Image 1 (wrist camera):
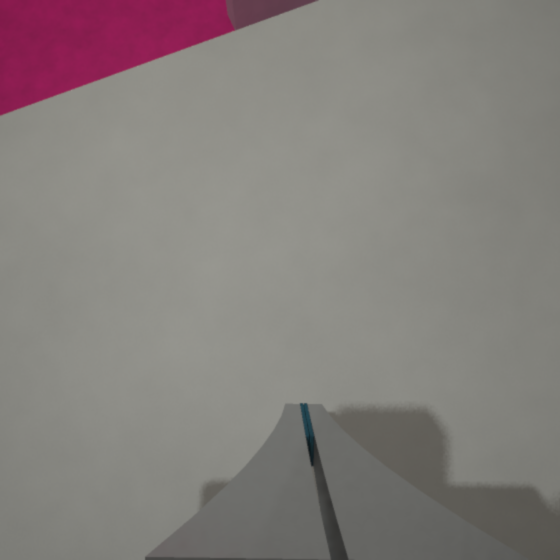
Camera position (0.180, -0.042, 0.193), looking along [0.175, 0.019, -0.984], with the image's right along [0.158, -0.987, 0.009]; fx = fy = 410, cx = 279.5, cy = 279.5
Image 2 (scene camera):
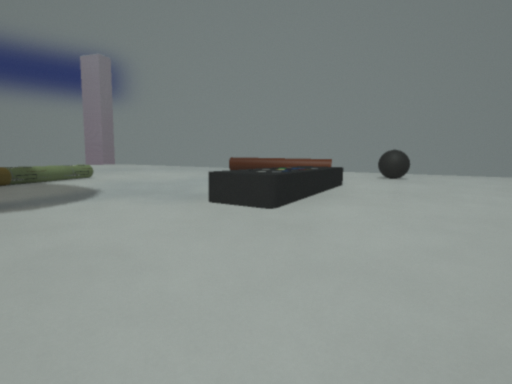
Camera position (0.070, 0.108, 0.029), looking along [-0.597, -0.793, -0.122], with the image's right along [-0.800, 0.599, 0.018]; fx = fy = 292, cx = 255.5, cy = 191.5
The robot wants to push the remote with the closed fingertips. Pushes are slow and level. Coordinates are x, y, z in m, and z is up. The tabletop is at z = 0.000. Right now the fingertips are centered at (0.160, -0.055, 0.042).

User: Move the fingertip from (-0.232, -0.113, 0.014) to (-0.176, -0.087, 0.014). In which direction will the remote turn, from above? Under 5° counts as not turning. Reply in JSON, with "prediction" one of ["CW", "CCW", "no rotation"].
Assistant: {"prediction": "no rotation"}
